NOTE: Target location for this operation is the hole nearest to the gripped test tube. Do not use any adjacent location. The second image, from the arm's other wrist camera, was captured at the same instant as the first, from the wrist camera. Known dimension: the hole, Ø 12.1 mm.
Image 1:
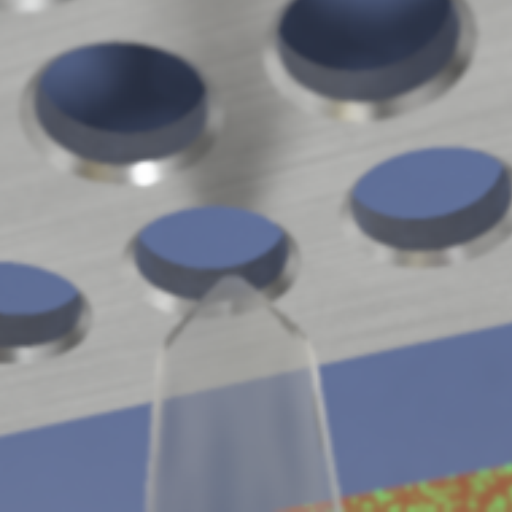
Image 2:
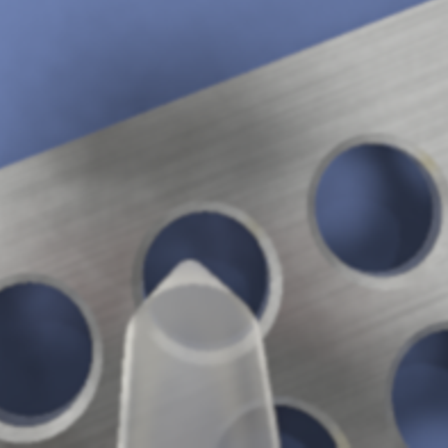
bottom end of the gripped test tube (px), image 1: [232, 291]
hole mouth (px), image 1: [211, 265]
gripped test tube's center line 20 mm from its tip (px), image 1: [241, 493]
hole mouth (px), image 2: [206, 281]
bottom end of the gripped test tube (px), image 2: [190, 274]
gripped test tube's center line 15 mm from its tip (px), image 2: [195, 395]
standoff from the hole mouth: 1.8 mm
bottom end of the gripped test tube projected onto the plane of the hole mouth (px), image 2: [189, 271]
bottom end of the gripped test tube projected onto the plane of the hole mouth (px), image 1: [231, 271]

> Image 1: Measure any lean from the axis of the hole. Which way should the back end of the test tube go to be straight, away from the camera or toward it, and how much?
Away from the camera, 24 degrees.

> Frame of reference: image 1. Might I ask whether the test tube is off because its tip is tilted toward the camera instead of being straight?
No

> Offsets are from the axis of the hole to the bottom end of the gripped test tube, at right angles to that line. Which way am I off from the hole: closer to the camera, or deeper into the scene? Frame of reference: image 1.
Deeper into the scene.

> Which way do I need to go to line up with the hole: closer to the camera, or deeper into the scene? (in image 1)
Closer to the camera.

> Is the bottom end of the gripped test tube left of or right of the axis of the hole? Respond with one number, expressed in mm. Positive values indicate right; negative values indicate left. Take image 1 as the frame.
1.5

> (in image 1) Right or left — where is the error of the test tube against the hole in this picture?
Right
